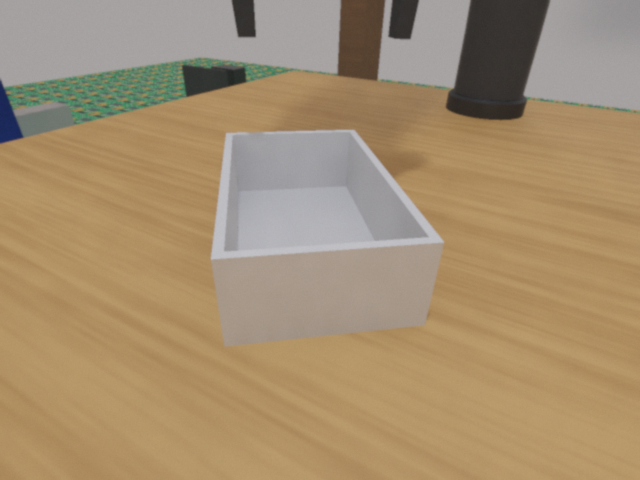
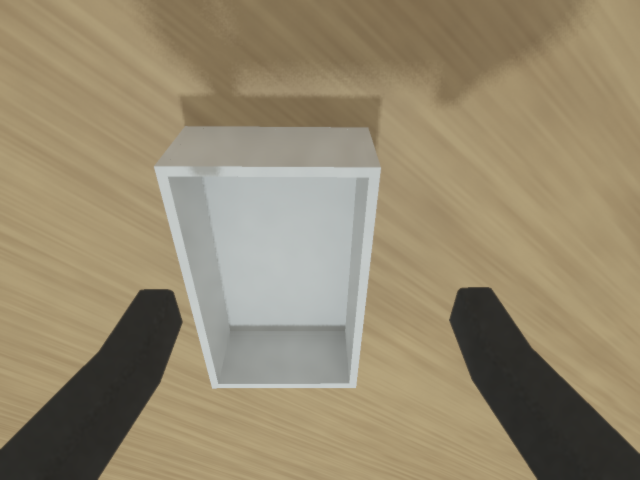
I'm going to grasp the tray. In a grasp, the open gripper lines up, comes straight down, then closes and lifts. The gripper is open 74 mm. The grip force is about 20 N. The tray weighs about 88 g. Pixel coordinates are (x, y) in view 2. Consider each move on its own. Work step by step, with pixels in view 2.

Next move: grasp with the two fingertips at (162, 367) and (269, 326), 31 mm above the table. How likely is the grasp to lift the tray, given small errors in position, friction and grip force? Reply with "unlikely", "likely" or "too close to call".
Way in: clear.
The fingers overlap it by 11 mm from their tips.
Width at the pads: 10 mm
Once gripped, the pads press on it head-on.
Weight: about 88 g
Center of mass: (281, 266), 60 mm horizontally from the middle of where it's gripped
The pads can hold that.
Answer: likely

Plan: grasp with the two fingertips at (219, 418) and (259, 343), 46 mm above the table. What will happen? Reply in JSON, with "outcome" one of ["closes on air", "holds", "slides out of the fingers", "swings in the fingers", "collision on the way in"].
Way in: clear.
Between the pads: nothing. They close 4 mm short of it.
Answer: {"outcome": "closes on air"}

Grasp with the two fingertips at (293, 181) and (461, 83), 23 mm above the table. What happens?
Way in: clear.
The fingers overlap it by 18 mm from their tips.
Width at the pads: 16 mm
Once gripped, the pads press on it about 20° from head-on.
Weight: about 88 g
Center of mass: (281, 266), 73 mm horizontally from the middle of where it's gripped
The pads can hold that.
Answer: It's held firmly, and lifts cleanly.

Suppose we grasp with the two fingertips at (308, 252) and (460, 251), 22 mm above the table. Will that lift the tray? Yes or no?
Way in: clear.
The fingers overlap it by 19 mm from their tips.
Width at the pads: 4 mm
Once gripped, the pads press on it head-on.
Weight: about 88 g
Center of mass: (281, 266), 41 mm horizontally from the middle of where it's gripped
The pads can hold that.
Answer: Yes

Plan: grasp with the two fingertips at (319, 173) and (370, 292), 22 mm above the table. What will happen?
Way in: a finger hits the tray at (327, 171).
Answer: A finger hits the tray on the way in.
